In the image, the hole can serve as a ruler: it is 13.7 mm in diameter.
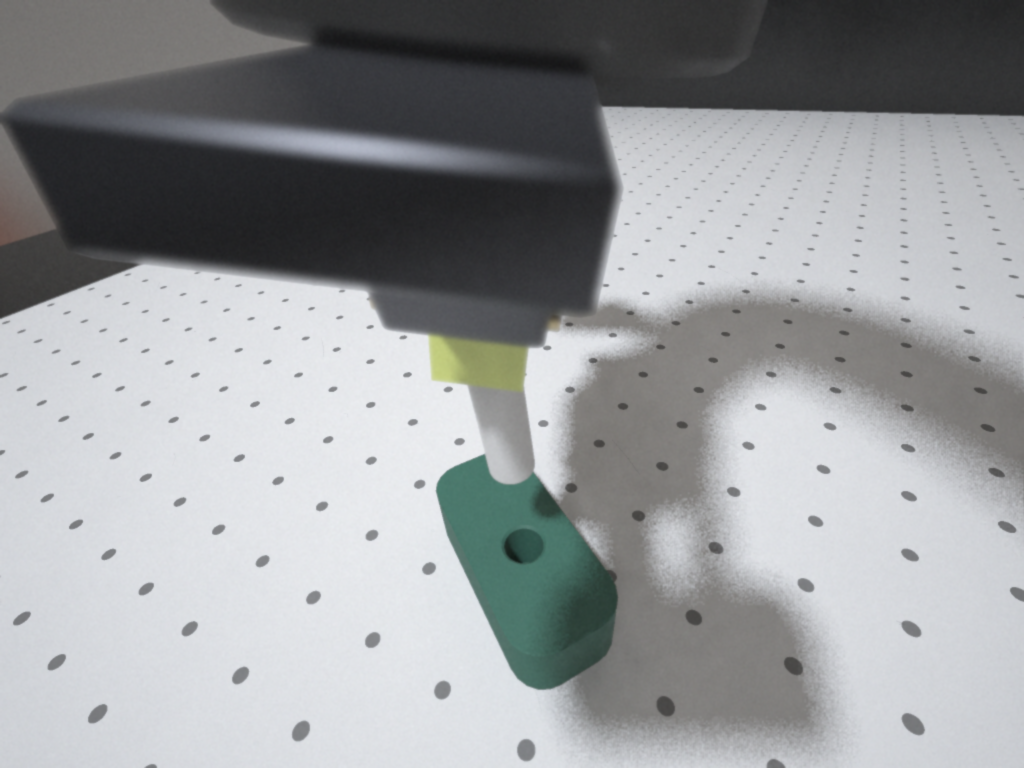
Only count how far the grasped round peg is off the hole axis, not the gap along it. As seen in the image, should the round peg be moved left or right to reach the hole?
Right
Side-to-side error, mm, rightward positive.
-1.2 mm
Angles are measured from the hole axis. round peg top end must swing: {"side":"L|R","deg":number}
{"side":"R","deg":3}
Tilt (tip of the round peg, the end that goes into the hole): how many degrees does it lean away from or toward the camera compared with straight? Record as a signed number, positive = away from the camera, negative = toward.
6°
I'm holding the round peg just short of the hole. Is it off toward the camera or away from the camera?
It's off toward the camera.
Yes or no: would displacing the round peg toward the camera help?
No
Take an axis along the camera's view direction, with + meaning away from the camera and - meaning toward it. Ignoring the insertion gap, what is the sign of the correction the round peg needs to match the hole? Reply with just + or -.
+
